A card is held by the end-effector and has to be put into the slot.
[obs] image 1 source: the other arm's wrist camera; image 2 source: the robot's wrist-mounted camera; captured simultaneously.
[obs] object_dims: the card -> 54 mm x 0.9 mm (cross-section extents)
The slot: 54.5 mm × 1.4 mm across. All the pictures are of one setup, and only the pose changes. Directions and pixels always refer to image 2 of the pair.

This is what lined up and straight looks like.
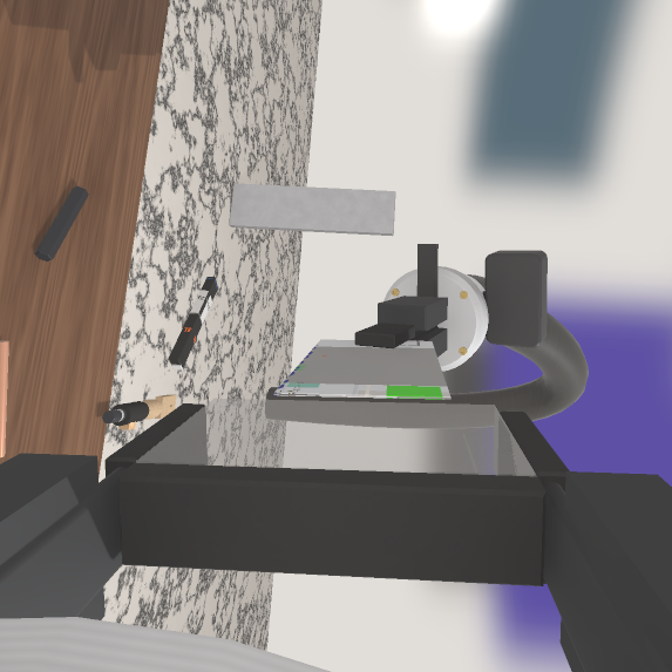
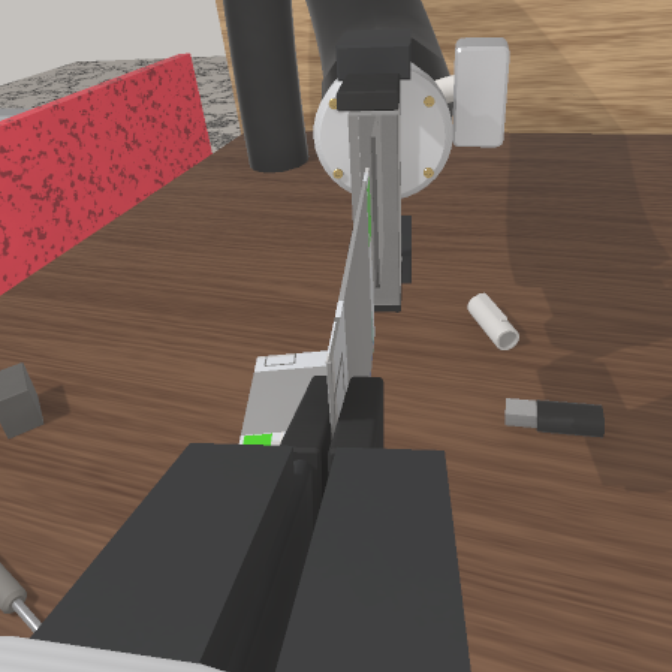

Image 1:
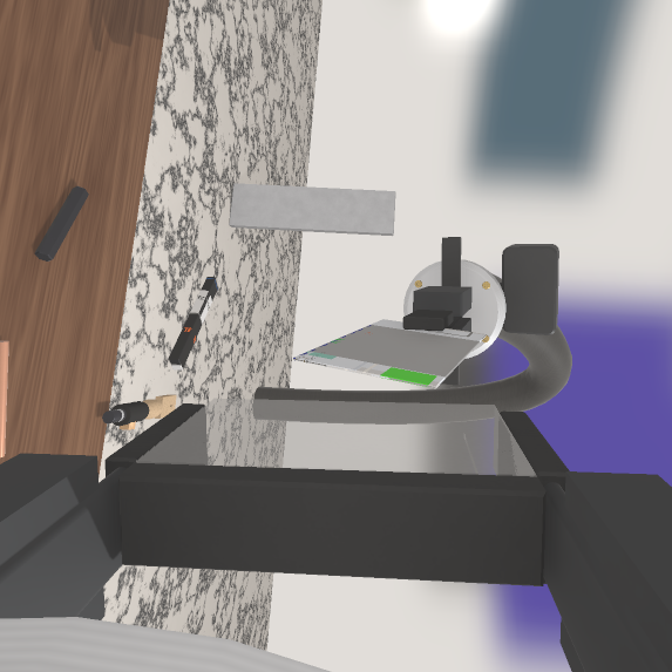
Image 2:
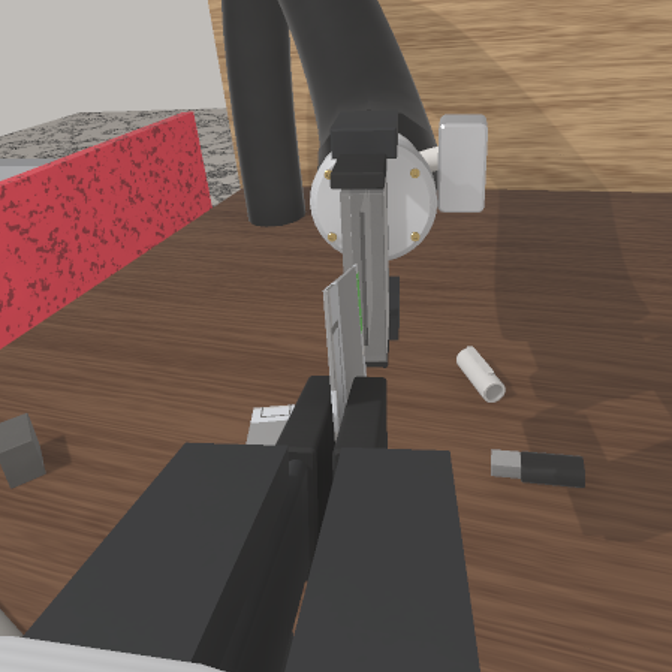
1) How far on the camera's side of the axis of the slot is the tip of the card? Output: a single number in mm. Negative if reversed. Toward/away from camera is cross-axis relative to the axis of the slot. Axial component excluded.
-1.7
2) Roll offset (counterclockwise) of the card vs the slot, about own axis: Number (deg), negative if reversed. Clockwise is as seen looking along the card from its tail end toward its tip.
4
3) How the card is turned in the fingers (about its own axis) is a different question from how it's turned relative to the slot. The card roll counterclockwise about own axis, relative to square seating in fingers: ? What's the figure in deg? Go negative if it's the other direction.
4
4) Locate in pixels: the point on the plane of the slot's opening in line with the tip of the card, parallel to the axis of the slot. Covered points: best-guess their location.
(371, 287)

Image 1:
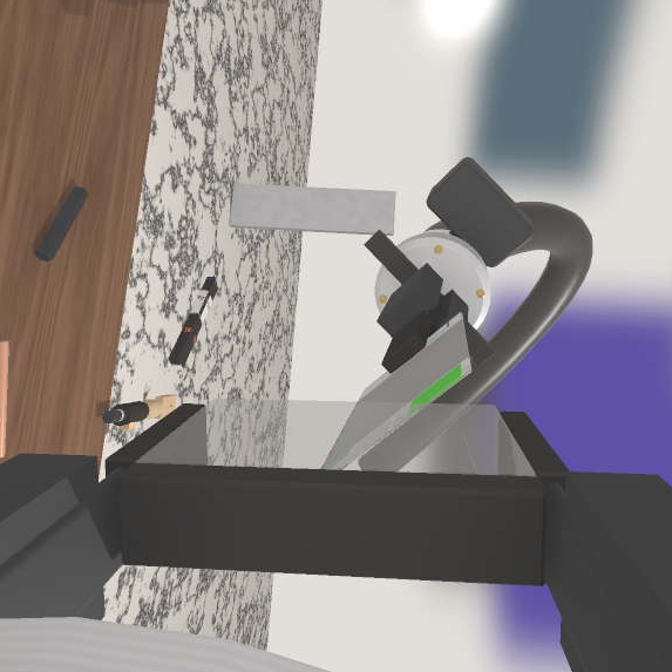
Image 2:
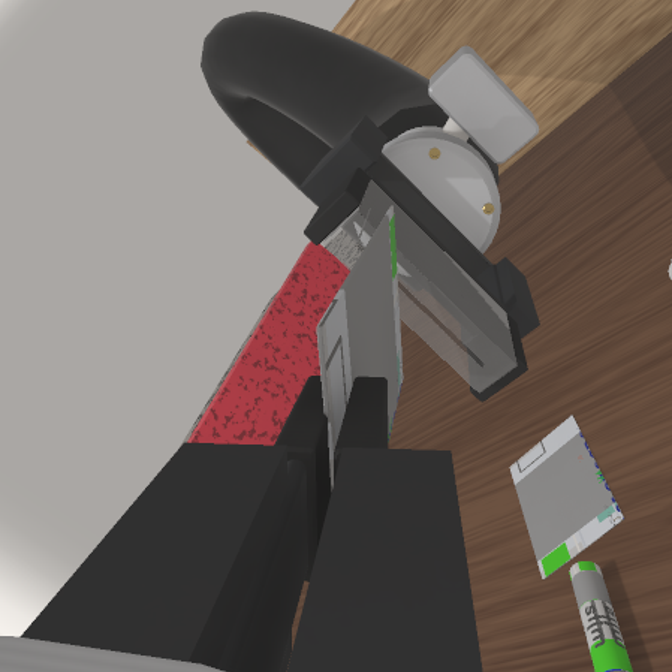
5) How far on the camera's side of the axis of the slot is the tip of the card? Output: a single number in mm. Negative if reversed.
4.1
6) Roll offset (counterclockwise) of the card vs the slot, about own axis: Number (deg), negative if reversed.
-41
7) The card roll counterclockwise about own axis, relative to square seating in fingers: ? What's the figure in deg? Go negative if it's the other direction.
3
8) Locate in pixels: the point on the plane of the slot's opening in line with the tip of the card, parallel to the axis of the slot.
(397, 291)

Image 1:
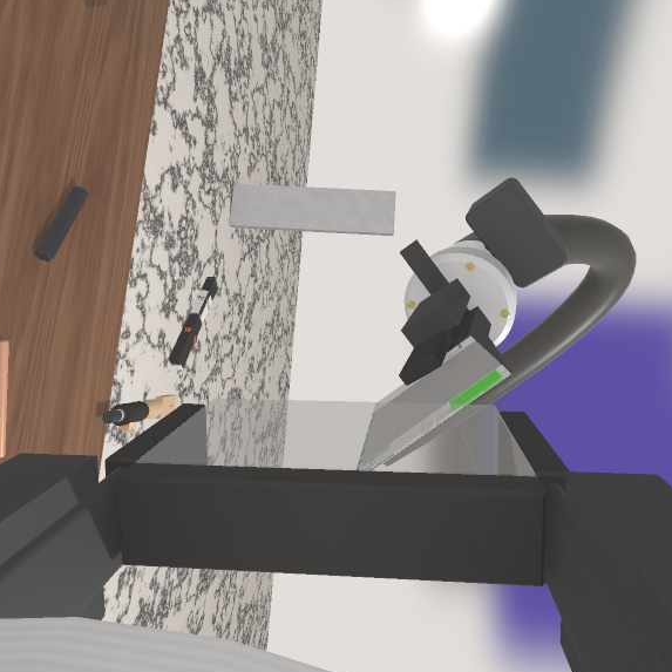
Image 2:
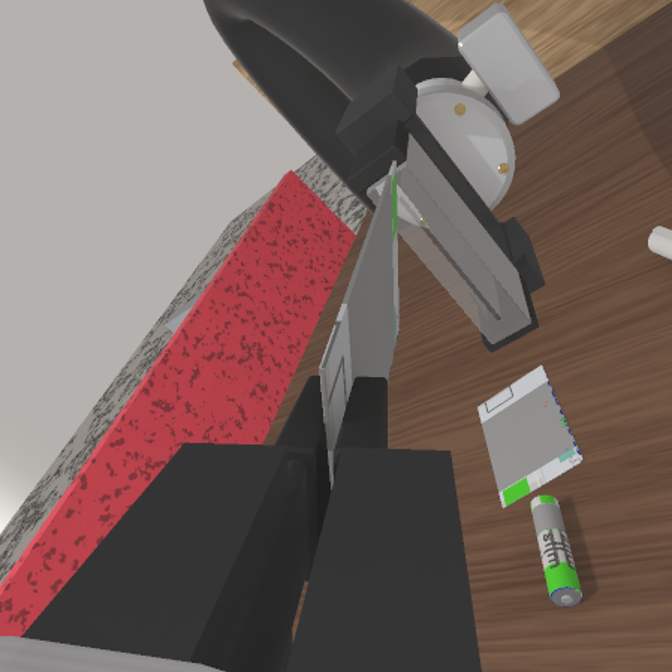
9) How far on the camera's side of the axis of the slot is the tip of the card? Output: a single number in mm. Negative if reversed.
13.0
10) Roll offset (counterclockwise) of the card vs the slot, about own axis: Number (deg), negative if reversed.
-37
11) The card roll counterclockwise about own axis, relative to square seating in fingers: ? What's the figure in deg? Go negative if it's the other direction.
0
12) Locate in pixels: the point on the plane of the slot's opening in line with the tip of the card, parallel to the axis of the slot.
(399, 223)

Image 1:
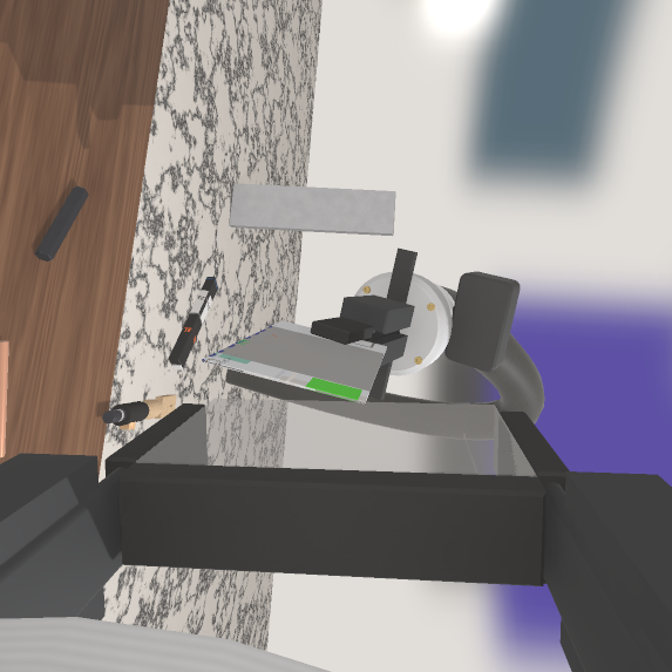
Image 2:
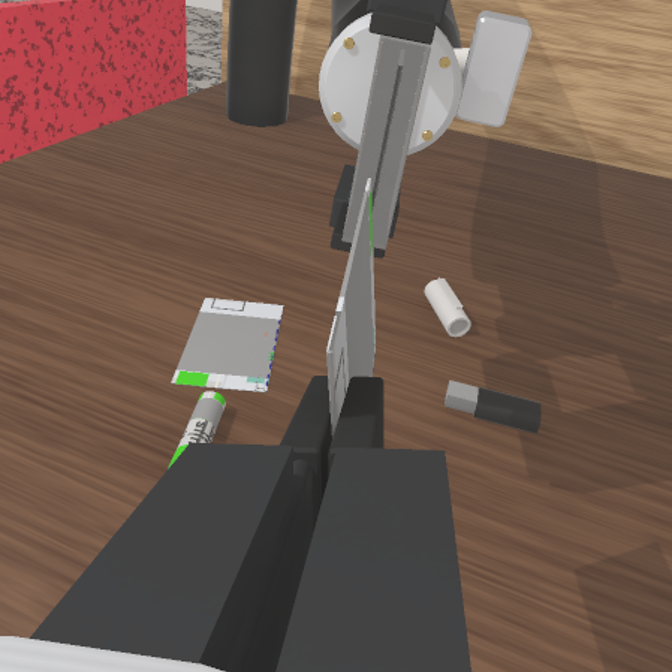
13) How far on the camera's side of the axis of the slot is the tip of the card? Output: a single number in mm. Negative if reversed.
-25.3
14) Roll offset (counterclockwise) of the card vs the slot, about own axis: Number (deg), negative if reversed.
13
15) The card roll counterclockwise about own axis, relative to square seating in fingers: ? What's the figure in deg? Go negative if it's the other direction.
0
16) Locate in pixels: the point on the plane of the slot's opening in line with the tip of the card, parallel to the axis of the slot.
(378, 224)

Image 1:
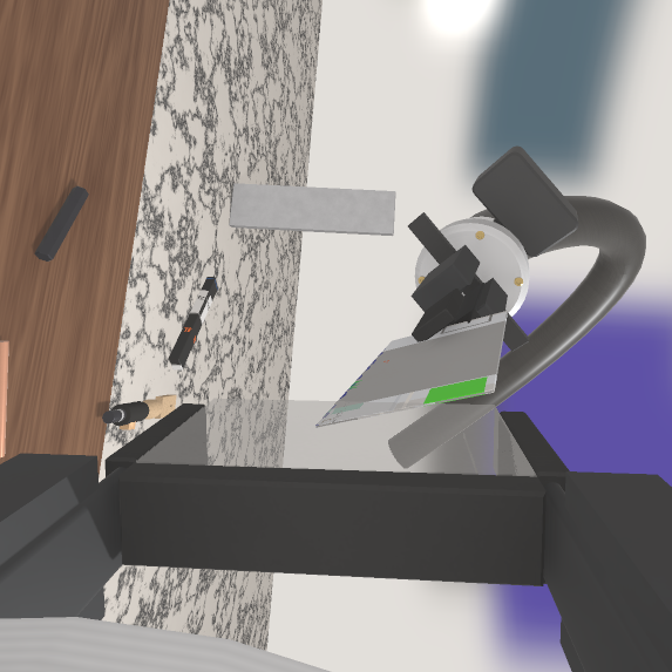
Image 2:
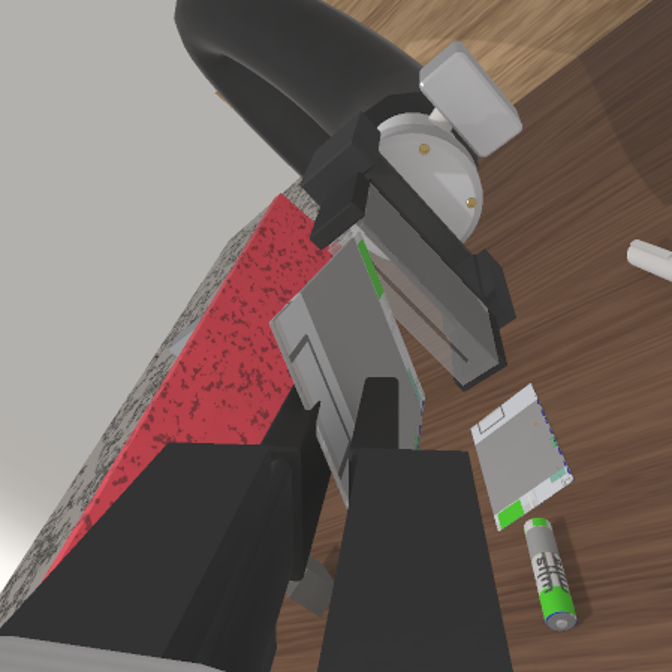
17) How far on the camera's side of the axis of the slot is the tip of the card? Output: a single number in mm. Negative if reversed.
8.4
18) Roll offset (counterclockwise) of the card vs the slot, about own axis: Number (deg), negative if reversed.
-19
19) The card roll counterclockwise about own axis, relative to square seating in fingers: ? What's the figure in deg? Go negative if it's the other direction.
21
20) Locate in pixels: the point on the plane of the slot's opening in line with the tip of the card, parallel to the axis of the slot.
(393, 286)
